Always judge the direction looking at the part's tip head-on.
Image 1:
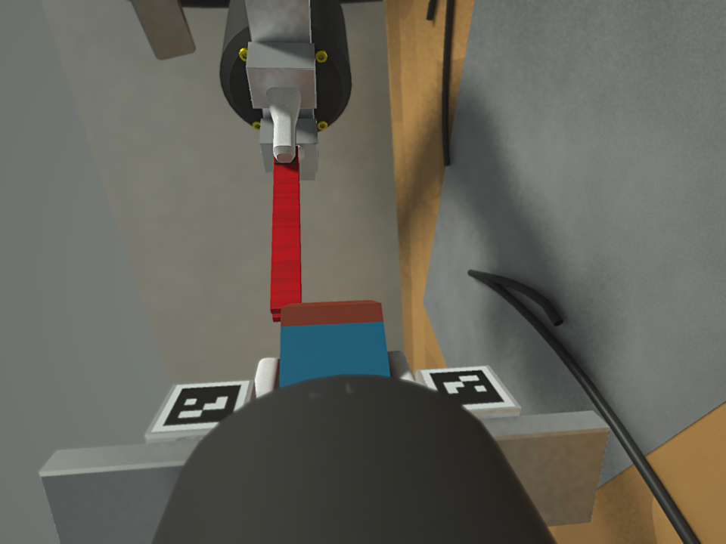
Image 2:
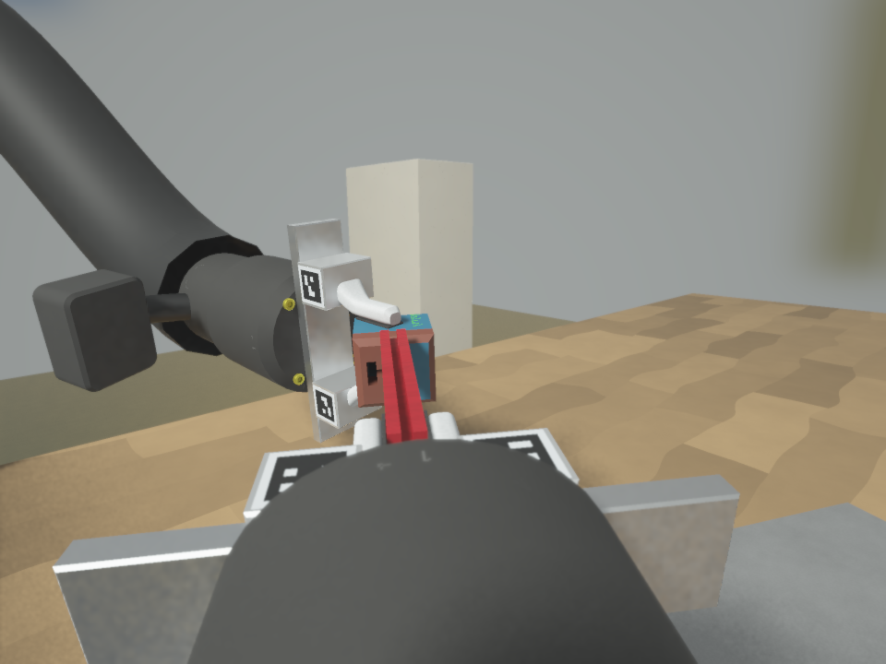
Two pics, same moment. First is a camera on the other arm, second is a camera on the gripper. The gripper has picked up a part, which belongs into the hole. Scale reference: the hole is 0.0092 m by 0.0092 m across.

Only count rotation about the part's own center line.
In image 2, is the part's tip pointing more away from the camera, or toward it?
Away
